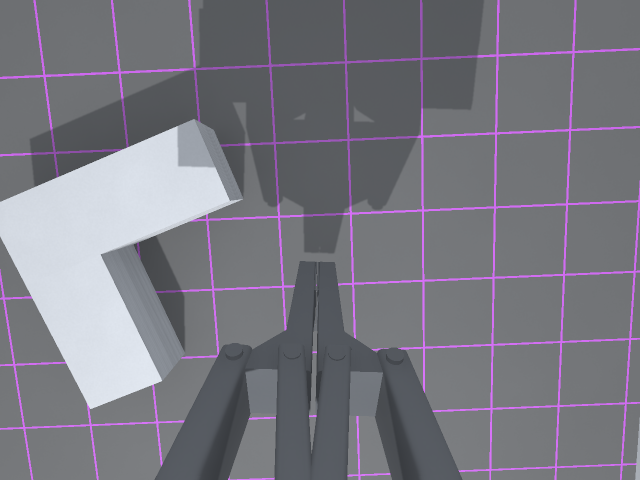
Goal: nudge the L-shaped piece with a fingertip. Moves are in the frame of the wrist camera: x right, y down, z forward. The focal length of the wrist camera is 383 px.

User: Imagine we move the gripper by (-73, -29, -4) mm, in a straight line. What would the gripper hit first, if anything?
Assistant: The L-shaped piece
